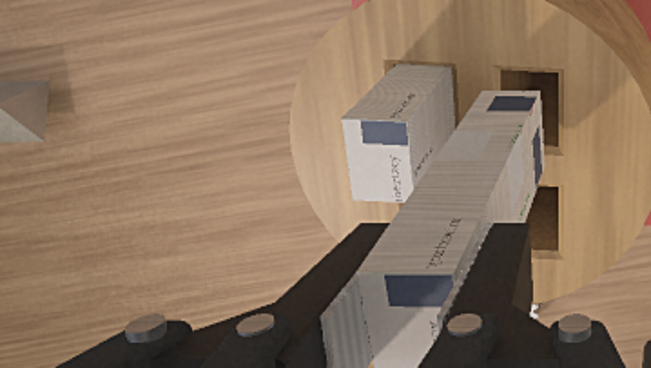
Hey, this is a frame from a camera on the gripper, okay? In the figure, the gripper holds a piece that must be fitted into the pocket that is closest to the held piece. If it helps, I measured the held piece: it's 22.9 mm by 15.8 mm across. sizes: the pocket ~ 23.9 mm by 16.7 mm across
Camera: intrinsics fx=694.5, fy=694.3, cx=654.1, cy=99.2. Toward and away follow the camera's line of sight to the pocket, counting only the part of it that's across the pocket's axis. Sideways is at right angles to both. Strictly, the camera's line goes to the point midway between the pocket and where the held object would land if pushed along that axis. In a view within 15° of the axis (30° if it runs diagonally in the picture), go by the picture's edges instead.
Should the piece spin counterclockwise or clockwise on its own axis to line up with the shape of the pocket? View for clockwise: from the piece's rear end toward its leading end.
clockwise

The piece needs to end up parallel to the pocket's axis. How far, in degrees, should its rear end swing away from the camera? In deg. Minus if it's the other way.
2

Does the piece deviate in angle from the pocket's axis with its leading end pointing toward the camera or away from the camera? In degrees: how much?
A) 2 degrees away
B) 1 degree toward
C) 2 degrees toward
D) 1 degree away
A

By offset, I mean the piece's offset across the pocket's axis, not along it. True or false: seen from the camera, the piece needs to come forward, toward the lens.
True

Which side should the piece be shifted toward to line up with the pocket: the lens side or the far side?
the lens side

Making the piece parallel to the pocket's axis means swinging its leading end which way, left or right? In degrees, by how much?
left, 1 degree

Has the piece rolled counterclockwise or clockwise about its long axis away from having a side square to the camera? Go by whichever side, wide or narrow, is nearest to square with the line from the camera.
counterclockwise

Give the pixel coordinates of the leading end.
(514,128)

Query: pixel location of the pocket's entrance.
(528,111)

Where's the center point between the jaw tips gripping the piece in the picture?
(448,261)

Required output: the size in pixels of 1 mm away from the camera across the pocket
3.1

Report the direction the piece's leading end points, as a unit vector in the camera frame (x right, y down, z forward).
[0.01, -0.36, 0.93]

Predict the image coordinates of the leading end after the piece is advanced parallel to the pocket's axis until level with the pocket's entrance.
(521,114)

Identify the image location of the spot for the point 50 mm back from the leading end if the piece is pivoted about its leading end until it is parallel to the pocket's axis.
(468,228)
